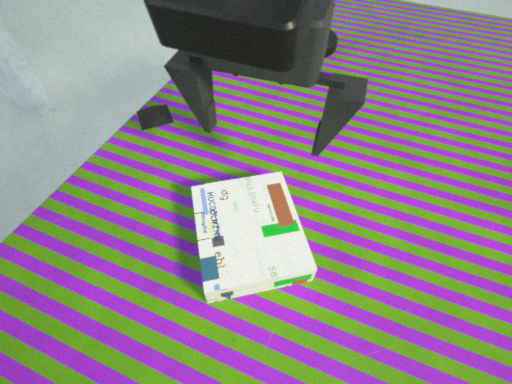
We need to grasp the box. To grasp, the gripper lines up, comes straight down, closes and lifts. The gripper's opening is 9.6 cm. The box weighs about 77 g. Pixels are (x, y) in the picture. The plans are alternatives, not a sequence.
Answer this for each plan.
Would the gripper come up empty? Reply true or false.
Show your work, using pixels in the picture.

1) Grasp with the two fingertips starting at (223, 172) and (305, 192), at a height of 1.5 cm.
Way in: clear.
The fingers overlap it by 1.2 cm from their tips.
They meet a corner or a slope.
That's too steep for friction to hold.
Answer: true

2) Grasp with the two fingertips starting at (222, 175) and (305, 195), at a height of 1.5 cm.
Way in: clear.
The fingers overlap it by 1.2 cm from their tips.
They meet a corner or a slope.
That's too steep for friction to hold.
Answer: true
